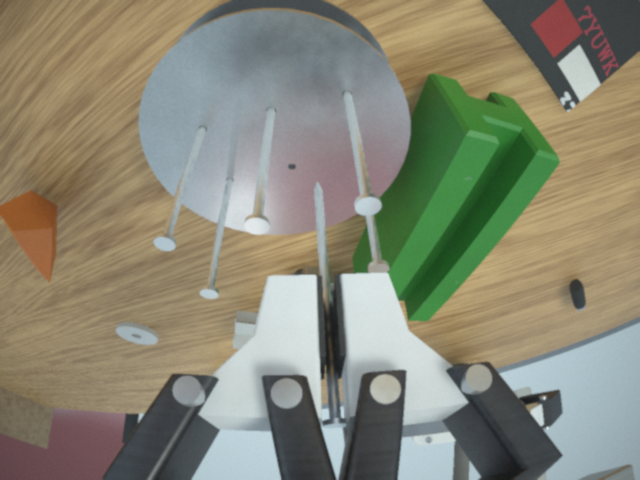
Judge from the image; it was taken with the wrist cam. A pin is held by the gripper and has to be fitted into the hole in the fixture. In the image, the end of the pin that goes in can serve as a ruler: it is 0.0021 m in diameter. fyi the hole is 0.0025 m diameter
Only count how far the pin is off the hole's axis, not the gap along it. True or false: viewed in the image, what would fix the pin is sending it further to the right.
False
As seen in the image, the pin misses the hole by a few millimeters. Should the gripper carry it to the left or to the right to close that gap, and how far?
To the left, 7.3 mm
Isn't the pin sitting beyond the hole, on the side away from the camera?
No
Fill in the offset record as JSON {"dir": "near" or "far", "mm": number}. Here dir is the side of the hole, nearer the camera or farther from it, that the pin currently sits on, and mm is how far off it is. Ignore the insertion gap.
{"dir": "near", "mm": 3.8}
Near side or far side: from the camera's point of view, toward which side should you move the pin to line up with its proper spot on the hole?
Far side
